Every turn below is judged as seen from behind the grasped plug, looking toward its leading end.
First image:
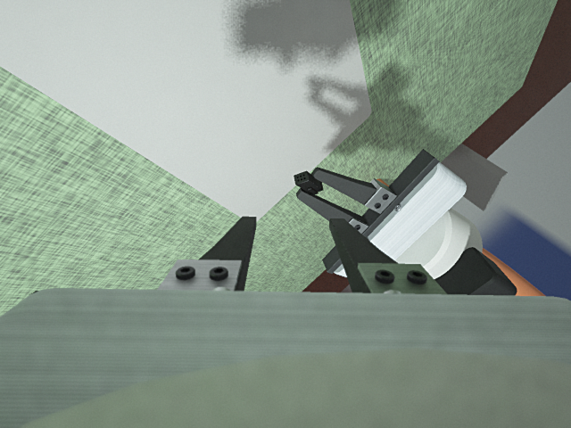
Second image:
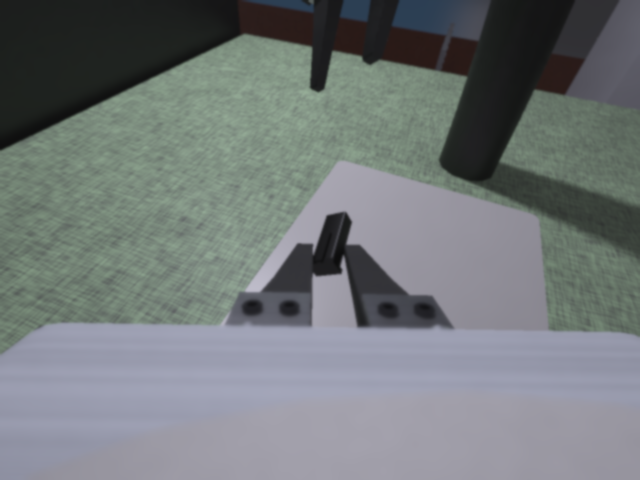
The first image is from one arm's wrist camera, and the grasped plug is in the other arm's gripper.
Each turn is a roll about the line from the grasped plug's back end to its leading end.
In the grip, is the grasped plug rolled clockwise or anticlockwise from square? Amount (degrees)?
anticlockwise, 30°
